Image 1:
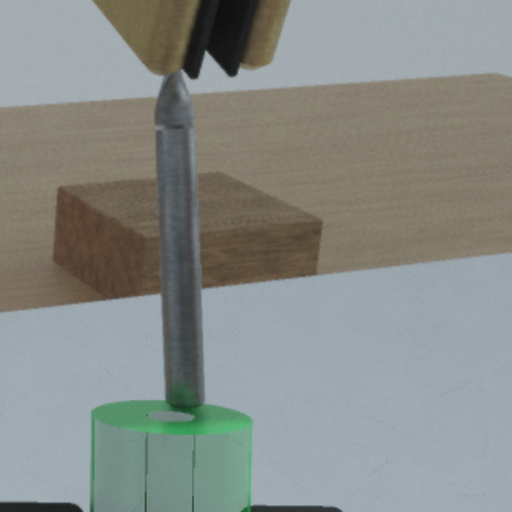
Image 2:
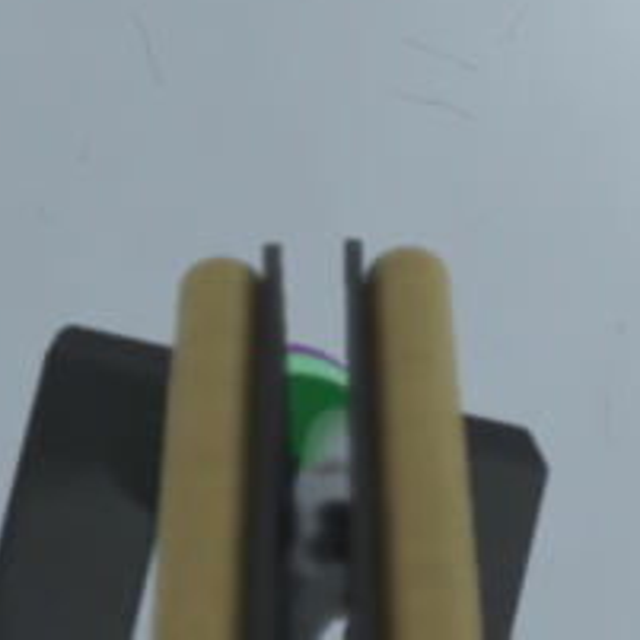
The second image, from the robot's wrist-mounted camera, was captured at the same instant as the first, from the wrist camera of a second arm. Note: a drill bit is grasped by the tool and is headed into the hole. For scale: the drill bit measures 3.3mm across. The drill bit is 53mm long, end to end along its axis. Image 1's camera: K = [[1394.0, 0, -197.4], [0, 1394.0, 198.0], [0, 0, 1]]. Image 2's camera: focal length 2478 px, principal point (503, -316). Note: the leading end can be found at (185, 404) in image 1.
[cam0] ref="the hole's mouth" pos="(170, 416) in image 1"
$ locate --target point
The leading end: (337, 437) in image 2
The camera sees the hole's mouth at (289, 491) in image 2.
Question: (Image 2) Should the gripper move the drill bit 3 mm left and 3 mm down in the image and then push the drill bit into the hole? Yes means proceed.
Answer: No. Swing the drill bit's back end 3° right, pivoting on its leading end. Then make that move, and push it straight in.
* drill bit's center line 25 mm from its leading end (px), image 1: (174, 109)
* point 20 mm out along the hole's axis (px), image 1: (174, 173)
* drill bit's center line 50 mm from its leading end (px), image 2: (319, 592)
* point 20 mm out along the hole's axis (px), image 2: (300, 545)
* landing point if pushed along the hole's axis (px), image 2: (337, 437)
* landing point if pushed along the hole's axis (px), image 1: (185, 407)
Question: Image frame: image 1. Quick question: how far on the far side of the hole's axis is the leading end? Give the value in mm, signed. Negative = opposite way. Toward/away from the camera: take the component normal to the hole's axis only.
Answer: 4
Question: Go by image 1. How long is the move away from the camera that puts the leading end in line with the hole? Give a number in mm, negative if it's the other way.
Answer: -4
